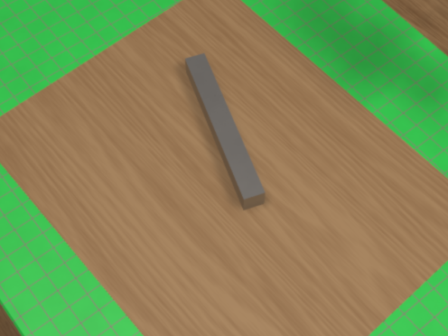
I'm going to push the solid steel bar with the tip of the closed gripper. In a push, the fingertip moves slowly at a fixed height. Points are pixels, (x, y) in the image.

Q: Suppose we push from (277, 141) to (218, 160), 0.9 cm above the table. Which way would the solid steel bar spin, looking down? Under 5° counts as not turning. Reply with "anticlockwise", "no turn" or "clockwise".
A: clockwise

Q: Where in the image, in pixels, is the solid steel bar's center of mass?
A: (223, 128)

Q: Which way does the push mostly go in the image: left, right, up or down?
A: left
